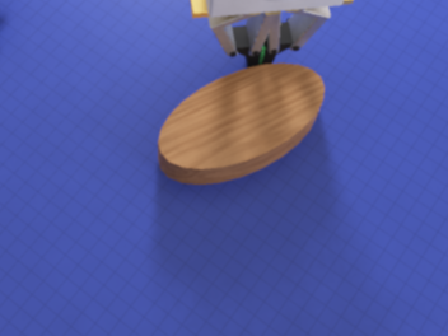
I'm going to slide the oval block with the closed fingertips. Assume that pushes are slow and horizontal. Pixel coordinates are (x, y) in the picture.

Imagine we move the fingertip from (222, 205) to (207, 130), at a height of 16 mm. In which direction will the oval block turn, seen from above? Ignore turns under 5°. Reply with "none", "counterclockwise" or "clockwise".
clockwise

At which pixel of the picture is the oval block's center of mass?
(241, 123)

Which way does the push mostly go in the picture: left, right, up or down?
up
